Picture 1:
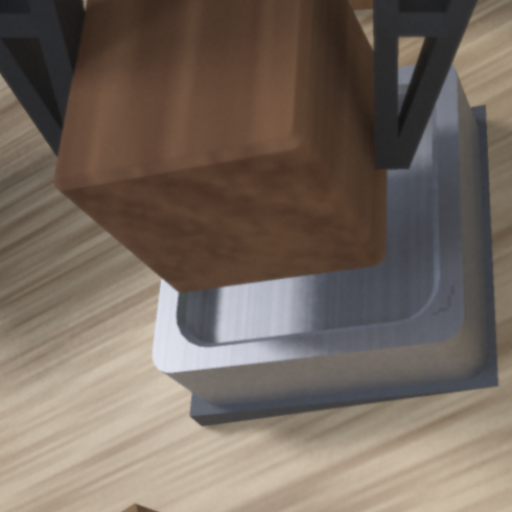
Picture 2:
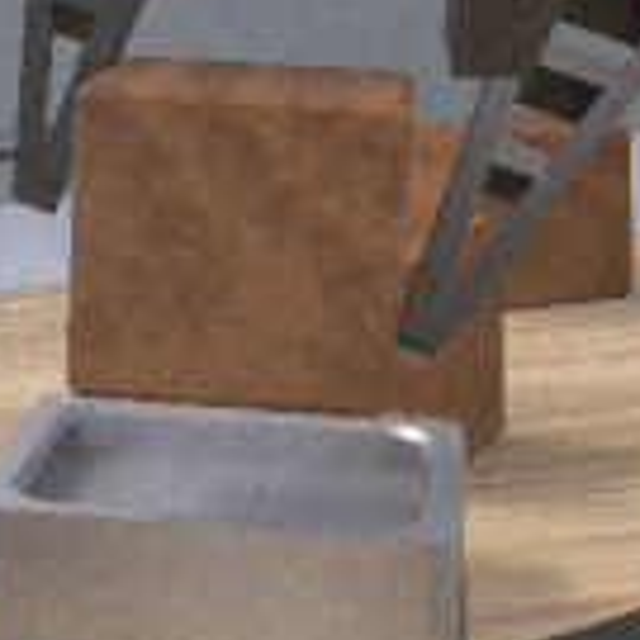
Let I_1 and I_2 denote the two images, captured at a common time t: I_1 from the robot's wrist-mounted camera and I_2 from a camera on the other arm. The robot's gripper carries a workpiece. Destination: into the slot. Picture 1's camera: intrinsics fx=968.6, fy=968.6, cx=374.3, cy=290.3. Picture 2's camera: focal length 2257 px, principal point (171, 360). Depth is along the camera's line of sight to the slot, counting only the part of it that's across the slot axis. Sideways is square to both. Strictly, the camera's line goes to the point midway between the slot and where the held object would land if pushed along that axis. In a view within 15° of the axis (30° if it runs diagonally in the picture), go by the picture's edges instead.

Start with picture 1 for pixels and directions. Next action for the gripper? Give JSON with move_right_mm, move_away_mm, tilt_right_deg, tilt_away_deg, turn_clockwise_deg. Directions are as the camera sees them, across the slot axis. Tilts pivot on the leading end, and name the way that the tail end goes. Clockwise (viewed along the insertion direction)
{"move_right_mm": 0.1, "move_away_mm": 0.7, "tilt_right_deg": 0, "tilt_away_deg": 0, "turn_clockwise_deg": 0}
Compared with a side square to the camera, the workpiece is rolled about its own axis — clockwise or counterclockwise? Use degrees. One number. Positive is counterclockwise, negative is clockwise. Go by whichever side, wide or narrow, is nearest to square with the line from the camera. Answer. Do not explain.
-34.2
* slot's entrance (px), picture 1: (306, 211)
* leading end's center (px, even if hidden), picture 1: (284, 184)
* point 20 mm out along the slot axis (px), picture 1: (236, 119)
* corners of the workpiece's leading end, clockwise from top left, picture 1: (202, 118), (382, 83), (380, 261), (183, 289)
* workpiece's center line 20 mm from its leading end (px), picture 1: (204, 81)
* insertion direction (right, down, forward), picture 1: [0.31, 0.42, 0.85]
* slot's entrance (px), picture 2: (232, 458)
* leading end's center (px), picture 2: (239, 374)
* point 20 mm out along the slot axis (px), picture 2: (244, 222)
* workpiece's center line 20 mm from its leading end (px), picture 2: (251, 133)
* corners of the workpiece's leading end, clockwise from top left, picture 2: (118, 335), (386, 354), (377, 419), (75, 397)
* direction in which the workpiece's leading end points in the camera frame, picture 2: [-0.04, 0.97, 0.22]
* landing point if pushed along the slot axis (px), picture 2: (234, 461)
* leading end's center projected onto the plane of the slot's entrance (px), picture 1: (308, 215)
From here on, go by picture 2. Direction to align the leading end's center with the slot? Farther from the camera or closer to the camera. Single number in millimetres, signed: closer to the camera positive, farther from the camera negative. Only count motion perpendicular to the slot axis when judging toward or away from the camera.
-1
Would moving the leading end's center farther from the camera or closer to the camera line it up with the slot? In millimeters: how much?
farther, 1 mm
